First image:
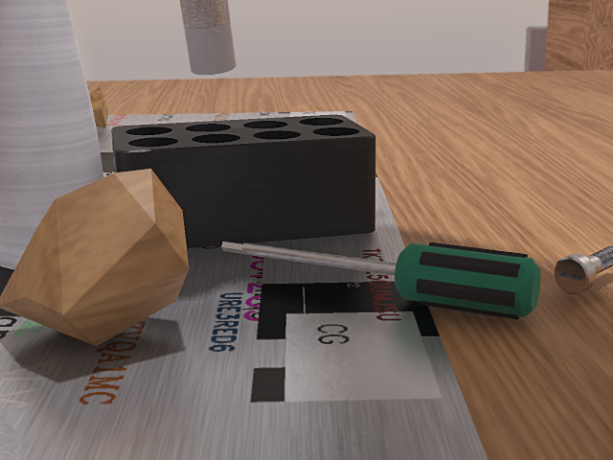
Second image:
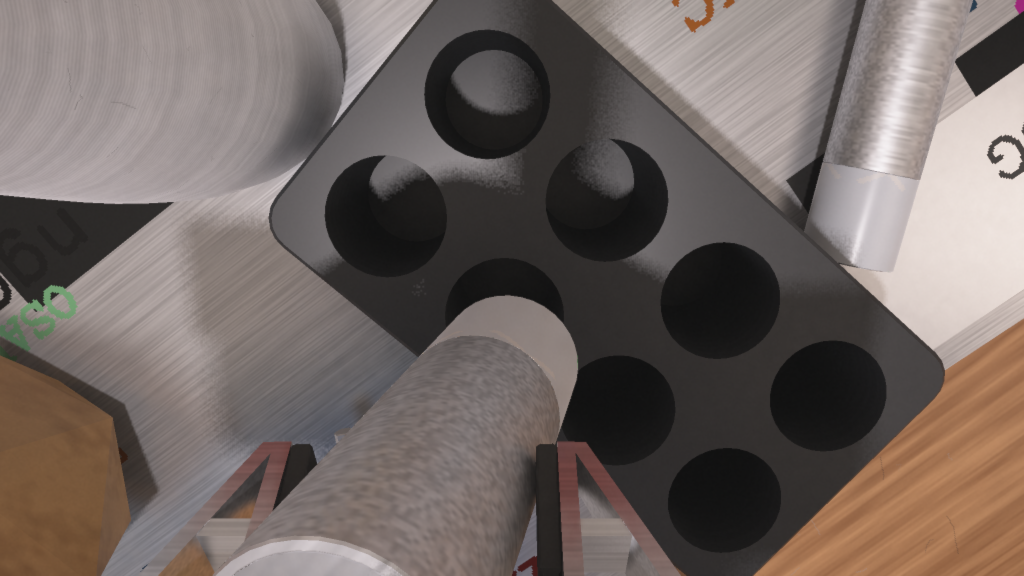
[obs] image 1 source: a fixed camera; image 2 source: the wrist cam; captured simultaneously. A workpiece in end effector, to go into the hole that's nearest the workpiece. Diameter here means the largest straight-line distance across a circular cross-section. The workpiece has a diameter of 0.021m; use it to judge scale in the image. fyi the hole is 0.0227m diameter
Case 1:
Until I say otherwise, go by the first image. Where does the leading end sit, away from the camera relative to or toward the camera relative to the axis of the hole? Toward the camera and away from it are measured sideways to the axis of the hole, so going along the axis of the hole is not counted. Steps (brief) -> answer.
The first image: leading end at (213,68), hole at (216,138)
The second image: leading end at (509,361), hole at (504,316)
Let g be the gap along the axis, d the offset away from the first image's camera, and s the offset to the right in the first image
s ≈ 0.3 mm
In the first image it looks 31.8 mm out along the axis: 0.98 g + 0.19 d = 31.8
In the second image it looks 6.8 mm out along the axis: 0.24 g - 0.69 d + 0.68 s = 6.8
Solving: g = 32.1 mm, d = 1.6 mm
So: away
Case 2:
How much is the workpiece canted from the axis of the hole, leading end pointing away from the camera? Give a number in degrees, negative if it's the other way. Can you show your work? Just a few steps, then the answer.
If it were straight, the workpiece would be seen about 84° from end-on
It's seen about 75° from end-on
Its rear end leans 84 - 75 = 9° toward the camera, so its leading end points away from the camera
So: 9
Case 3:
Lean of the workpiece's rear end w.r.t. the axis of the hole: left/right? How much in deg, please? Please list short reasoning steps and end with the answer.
Leading end at (213,68)
20 mm back along its center line: (207,25)
If it were straight, that would be at (211,23)
The difference has a component of 4.3 px left
At about 2.24 px/mm, that's 4.3 / 2.24 = 1.9 mm
Its rear end leans asin(1.9 / 20) = 5° that way, so its leading end points right
So: 5° left
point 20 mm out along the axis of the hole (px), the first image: (214,95)
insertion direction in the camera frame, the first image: [0.01, 0.96, 0.29]
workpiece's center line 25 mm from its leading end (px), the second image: (471,425)
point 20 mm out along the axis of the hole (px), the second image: (502,345)
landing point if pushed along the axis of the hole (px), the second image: (510,312)
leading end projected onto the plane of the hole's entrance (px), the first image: (216,137)
